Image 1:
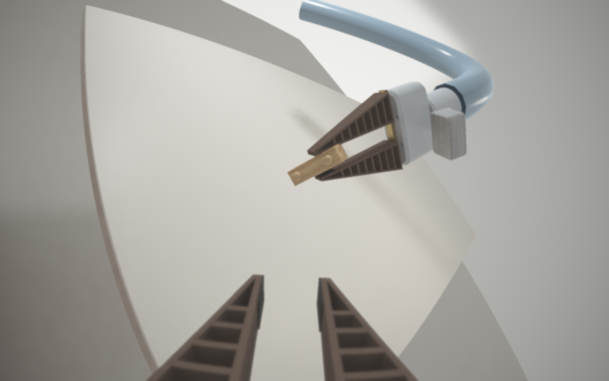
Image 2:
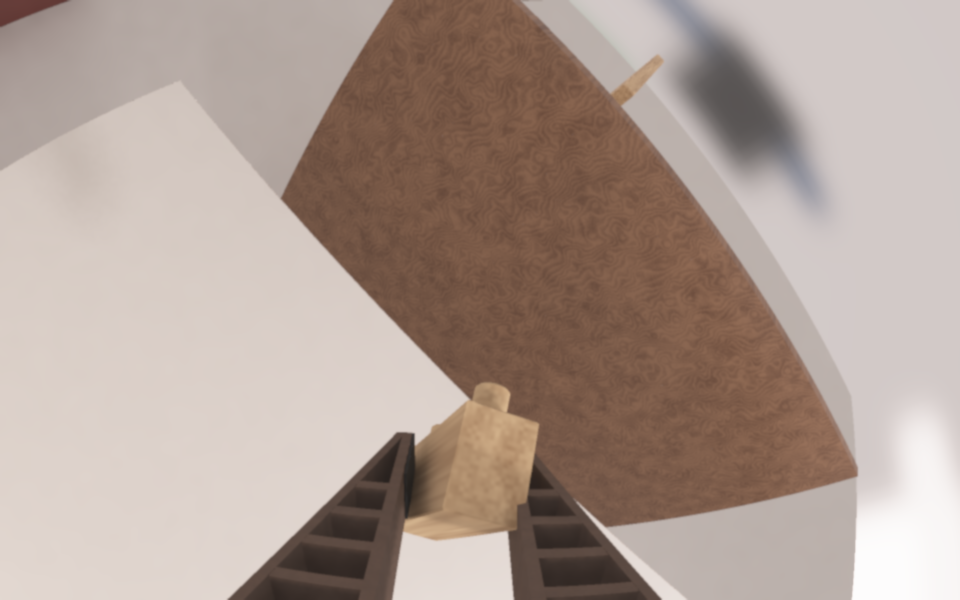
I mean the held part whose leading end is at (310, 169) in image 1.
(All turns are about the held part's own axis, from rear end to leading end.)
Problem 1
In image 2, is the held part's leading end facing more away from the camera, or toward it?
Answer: away

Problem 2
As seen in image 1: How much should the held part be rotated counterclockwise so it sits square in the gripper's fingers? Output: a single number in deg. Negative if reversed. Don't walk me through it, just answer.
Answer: -19

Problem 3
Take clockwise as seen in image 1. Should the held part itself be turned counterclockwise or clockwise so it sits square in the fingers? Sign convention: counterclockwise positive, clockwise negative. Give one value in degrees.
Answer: -19

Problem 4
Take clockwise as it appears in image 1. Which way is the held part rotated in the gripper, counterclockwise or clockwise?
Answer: counterclockwise
